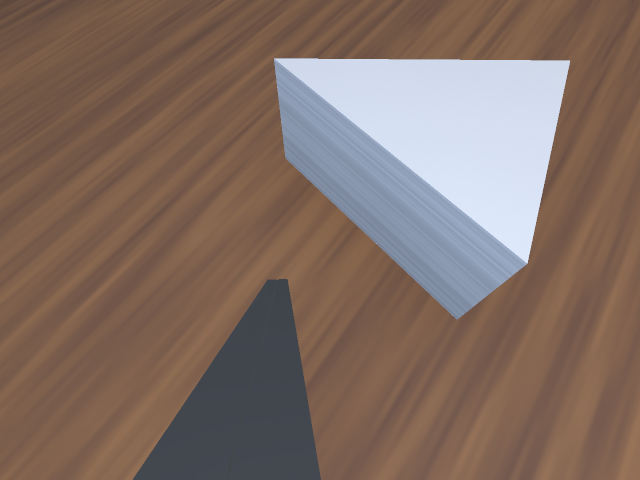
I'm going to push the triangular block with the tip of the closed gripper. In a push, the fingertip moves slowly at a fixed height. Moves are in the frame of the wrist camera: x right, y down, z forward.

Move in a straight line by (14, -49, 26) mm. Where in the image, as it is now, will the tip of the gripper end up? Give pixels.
(328, 138)

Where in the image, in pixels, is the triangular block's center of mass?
(428, 166)

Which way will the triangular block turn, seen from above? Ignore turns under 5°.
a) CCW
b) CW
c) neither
b
